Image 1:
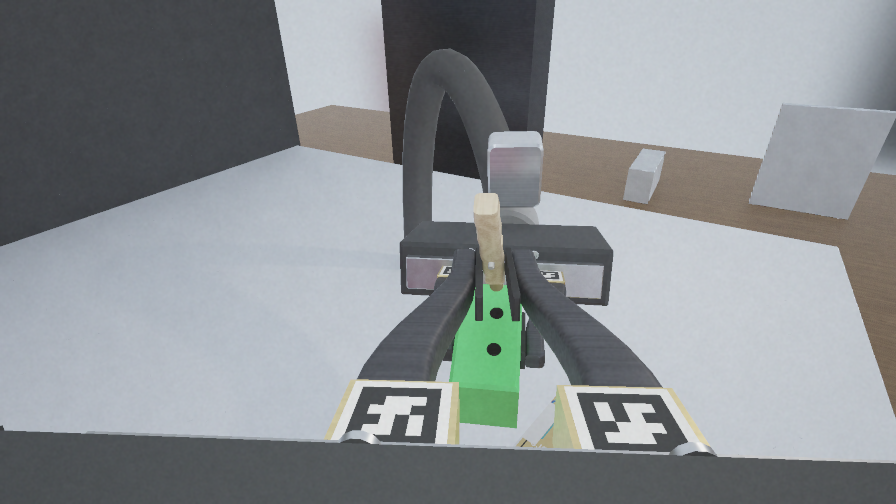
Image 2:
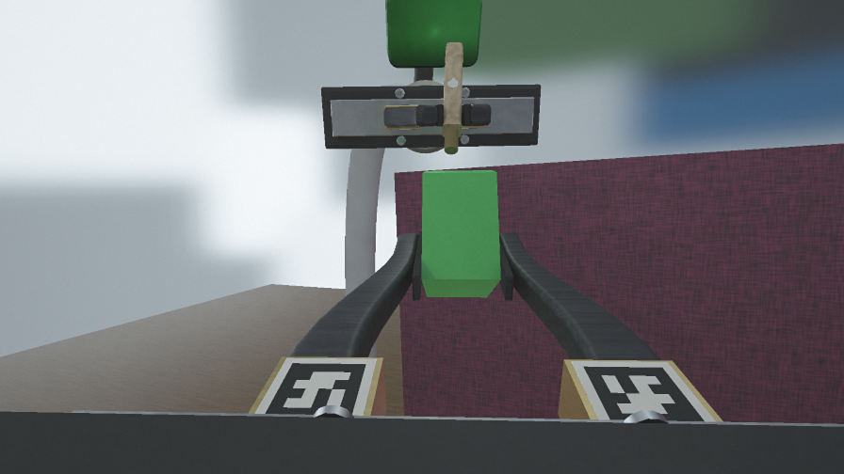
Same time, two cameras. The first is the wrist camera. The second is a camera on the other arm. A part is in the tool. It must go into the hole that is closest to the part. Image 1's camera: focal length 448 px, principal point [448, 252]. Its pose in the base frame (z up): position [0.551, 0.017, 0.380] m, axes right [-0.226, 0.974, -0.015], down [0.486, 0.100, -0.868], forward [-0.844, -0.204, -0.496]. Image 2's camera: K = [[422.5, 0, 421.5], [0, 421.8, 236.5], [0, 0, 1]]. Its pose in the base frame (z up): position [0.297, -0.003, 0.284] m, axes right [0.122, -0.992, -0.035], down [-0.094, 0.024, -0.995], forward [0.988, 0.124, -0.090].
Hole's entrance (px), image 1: [496, 313]
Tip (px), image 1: [496, 285]
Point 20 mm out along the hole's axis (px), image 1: [495, 277]
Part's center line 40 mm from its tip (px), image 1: [486, 212]
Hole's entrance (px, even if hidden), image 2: [450, 185]
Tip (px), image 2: [451, 150]
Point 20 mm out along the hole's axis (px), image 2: [450, 128]
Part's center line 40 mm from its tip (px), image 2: [454, 57]
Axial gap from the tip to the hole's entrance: 0.0102 m
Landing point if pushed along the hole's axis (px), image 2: [451, 180]
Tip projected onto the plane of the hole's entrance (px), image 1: [496, 303]
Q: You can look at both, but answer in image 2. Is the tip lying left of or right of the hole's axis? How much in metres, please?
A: Right, 0.0003 m
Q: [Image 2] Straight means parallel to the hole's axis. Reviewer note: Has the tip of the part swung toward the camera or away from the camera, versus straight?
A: The tip has swung 9° toward the camera.
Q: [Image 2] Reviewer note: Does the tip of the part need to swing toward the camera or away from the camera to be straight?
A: The tip needs to swing 9° away from the camera.
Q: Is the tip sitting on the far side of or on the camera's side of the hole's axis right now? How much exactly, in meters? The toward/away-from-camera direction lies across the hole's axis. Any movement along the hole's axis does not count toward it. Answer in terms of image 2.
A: Camera's side, 0.0039 m
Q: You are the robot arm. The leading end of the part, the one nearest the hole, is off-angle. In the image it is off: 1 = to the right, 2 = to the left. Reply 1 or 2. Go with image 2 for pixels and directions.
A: 2
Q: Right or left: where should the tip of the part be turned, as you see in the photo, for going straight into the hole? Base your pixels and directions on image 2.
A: right
